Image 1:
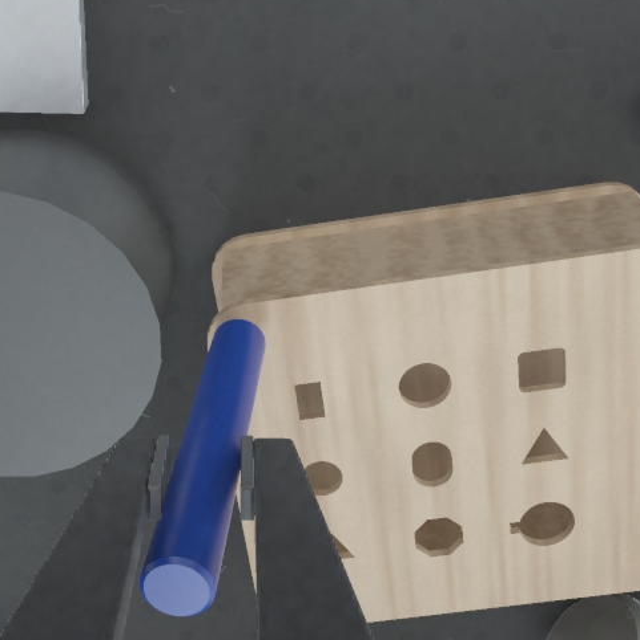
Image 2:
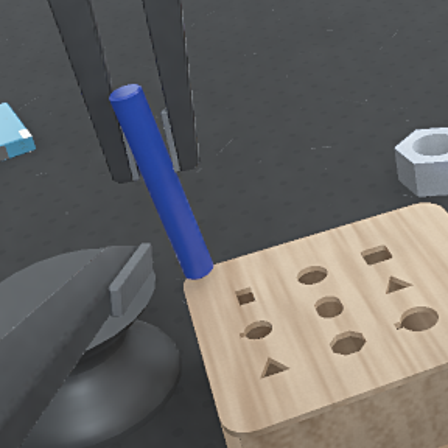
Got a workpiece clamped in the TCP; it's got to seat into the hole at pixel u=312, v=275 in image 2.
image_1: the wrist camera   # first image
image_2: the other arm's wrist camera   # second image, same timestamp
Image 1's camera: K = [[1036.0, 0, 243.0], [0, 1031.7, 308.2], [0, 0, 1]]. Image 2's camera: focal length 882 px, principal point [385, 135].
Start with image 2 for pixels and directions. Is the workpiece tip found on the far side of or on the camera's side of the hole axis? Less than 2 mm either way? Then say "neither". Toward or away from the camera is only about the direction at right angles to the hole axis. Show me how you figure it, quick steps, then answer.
Image 2: tip at [199, 271], hole at [312, 275]
Image 1: tip at [239, 341], hole at [425, 385]
Let g be the gap along the axis, d the offset away from image 2's camera, and s the offset to the right in image 2
s ≈ -34.9 mm
In image 2 it looks 8.6 mm out along the axis: 0.82 g + 0.57 d + 0.04 s = 8.6
In image 1 it looks -17.3 mm out along the axis: 0.54 g - 0.81 d + 0.22 s = -17.3
Solving: g = 2.7 mm, d = 13.7 mm
So: far side

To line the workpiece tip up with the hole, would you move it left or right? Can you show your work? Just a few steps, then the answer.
Tip at [199, 271], hole at [312, 275]
Gap along the axis ≈ 2.9 mm
Pushed straight in, it lands at [201, 278]
Its miss has a component of 108.5 px left
Scale that way ≈ 3.11 px/mm
Offset = 108.5 / 3.11 = 34.9 mm
So: right

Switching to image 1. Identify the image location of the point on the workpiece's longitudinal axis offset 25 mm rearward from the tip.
[221, 413]

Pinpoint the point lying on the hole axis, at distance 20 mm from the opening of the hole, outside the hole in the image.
[443, 444]

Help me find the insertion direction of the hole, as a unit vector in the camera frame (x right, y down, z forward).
[0.00, -0.45, 0.89]

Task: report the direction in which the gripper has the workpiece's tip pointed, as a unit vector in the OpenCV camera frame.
[0.12, -0.44, 0.89]

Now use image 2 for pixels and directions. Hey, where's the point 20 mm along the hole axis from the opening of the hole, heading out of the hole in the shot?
[302, 223]

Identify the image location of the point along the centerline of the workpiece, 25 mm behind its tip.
[173, 209]

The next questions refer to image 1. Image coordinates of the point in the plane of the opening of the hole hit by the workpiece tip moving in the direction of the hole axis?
[239, 333]

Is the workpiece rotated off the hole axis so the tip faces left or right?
right

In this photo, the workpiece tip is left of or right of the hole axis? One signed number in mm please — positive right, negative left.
-33.1

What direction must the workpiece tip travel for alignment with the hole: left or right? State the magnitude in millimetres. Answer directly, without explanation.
33.1 mm right
